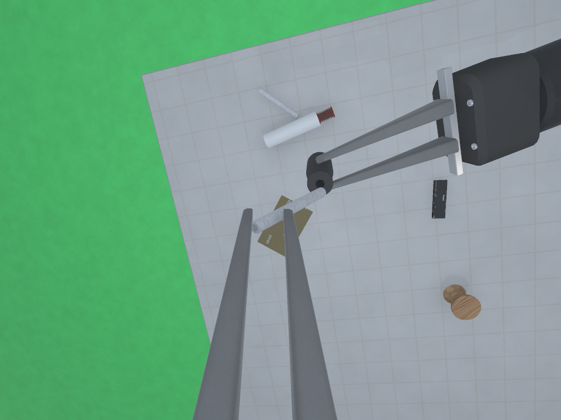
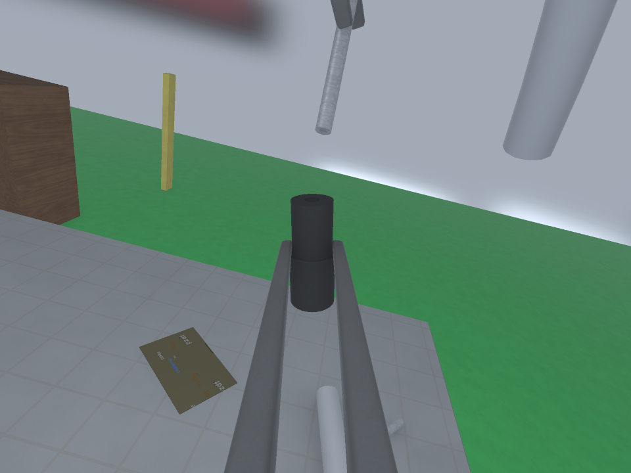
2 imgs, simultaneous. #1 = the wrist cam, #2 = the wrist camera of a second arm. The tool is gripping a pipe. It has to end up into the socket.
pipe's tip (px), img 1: (321, 192)
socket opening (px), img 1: (320, 183)
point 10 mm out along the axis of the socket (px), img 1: (320, 188)
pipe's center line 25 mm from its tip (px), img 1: (300, 203)
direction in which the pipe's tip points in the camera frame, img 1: [0.62, -0.33, 0.71]
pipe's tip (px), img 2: (323, 131)
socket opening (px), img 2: (312, 199)
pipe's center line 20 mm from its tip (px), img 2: (332, 87)
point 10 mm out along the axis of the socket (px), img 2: (312, 178)
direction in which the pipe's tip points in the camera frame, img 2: [-0.19, 0.97, -0.11]
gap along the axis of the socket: 30.3 mm
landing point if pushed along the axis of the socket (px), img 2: (322, 200)
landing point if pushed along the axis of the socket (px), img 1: (320, 177)
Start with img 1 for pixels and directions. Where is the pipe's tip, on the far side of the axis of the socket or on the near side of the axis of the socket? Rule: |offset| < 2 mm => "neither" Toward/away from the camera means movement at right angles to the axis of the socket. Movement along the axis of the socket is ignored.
near side
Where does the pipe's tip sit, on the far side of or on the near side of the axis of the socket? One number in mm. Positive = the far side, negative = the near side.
-5.0
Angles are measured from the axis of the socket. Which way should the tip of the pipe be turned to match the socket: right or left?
Left
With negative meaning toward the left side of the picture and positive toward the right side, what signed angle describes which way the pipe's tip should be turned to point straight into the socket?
-32°
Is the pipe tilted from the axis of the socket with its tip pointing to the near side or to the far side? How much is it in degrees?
5 deg to the far side
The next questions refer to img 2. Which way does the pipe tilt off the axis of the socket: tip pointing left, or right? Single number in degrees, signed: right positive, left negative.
-11
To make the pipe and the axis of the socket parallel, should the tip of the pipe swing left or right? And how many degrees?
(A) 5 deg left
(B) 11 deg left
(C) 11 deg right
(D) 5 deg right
C
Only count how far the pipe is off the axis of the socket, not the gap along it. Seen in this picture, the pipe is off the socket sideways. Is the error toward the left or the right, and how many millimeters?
Toward the right, 4.7 mm
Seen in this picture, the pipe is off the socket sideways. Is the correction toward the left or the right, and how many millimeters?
Toward the left, 4.7 mm
